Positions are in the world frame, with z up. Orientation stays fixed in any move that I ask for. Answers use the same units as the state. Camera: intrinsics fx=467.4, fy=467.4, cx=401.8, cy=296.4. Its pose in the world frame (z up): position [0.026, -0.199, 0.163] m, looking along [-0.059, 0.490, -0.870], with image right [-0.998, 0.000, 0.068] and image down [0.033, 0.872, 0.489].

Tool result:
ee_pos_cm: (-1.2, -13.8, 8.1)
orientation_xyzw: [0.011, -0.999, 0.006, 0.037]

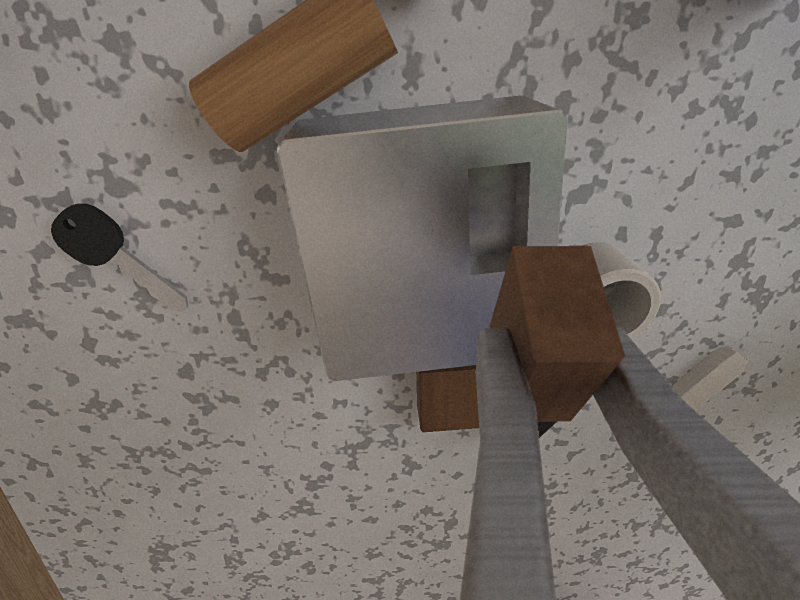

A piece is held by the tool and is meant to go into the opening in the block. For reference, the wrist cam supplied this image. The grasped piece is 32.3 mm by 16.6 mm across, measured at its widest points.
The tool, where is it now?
(-1.2, -13.8, 8.1)

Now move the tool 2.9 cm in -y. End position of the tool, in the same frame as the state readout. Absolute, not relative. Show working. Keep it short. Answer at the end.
Now at (-1.2, -13.8, 8.1)
Move by (0.0, -2.9, 0.0)
x: -1.2 + 0.0 = -1.2
y: -13.8 - 2.9 = -16.7
z: 8.1 + 0.0 = 8.1
Answer: (-1.2, -16.7, 8.1)

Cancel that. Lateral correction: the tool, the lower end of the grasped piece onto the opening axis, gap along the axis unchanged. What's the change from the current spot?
(0.1, -0.5, 0.0)
